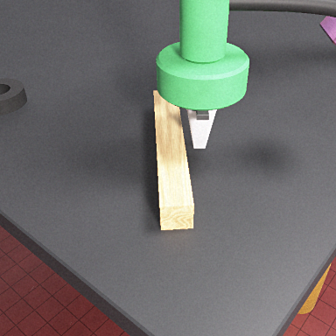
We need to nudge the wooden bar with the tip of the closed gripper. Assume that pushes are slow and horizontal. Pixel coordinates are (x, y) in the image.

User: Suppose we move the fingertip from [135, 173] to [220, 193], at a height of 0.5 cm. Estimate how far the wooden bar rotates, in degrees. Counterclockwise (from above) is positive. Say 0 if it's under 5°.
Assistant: 32
